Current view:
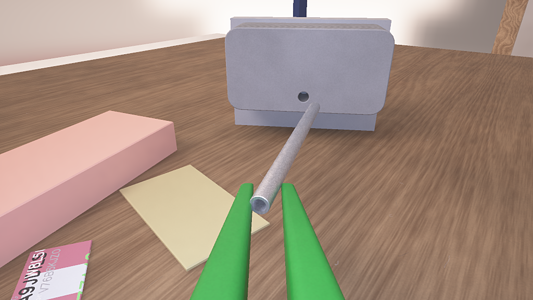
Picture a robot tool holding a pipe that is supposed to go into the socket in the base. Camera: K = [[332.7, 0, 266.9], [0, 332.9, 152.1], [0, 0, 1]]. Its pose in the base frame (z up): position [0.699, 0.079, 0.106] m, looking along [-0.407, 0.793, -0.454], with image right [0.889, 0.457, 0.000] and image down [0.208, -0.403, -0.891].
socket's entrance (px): [303, 97]
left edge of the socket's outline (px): [298, 97]
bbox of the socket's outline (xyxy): [298, 91, 308, 102]
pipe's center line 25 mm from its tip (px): [308, 119]
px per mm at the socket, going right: 1.5
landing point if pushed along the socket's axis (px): [314, 98]
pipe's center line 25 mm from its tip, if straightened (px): [315, 121]

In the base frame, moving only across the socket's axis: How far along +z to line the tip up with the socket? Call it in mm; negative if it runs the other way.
0.6

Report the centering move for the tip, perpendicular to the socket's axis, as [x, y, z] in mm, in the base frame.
[-7.1, -2.6, 0.6]

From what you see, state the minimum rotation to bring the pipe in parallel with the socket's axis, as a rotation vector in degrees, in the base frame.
[3, 1, 9]

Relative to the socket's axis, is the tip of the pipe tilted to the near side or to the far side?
far side

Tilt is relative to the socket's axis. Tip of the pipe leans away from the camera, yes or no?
Yes

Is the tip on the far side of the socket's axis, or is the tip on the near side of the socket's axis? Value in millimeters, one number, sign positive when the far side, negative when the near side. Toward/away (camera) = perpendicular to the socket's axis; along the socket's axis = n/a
0.9

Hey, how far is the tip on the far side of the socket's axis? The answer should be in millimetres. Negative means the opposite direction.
0.9

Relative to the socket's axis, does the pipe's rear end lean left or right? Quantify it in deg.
left, 9°

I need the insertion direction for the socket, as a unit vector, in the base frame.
[-0.35, 0.94, 0.00]

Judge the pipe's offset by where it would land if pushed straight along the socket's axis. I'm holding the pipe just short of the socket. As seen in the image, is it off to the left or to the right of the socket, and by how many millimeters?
To the right, 7.5 mm

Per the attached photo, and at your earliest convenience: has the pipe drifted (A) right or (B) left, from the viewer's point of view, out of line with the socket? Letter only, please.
A
